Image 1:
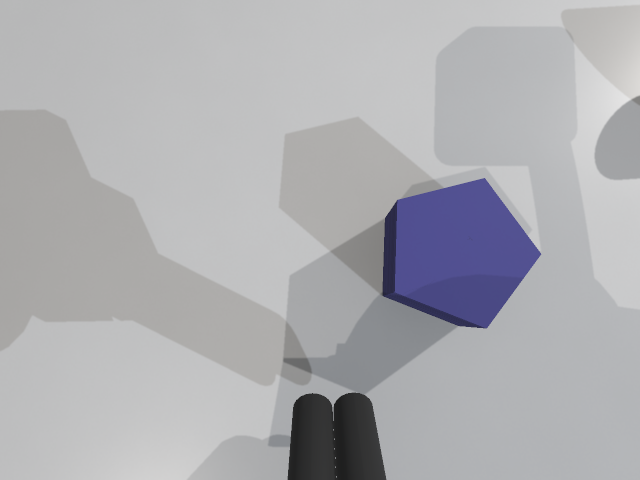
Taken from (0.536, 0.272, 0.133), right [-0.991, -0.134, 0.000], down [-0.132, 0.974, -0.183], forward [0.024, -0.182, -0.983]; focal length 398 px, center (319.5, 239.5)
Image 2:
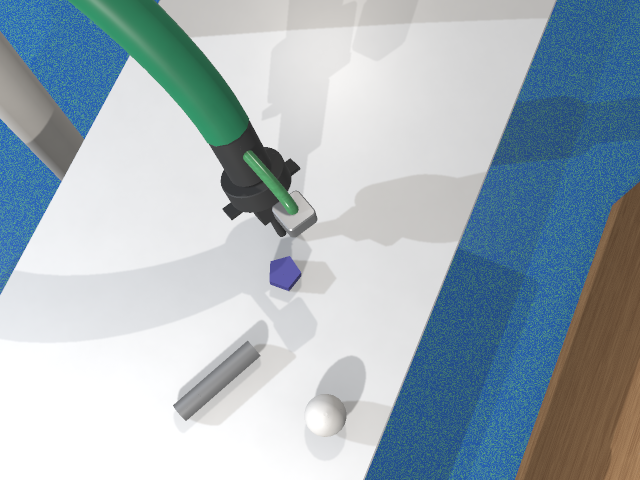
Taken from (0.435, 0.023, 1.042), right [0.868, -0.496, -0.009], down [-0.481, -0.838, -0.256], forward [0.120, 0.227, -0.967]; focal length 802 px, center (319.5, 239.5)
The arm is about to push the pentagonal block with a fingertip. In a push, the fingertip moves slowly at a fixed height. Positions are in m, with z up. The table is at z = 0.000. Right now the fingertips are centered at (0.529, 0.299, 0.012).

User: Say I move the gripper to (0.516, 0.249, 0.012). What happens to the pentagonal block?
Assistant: It slides, and turns clockwise by about 35° (seen from above).

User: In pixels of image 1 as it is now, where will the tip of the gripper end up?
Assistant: (395, 246)
